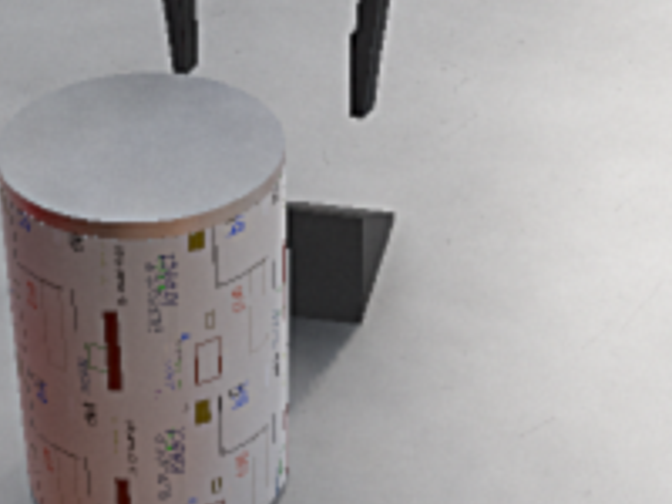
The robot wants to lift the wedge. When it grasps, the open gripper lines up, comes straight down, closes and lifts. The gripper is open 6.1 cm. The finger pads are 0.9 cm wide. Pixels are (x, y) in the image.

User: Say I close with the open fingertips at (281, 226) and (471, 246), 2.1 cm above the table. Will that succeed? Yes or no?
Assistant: No
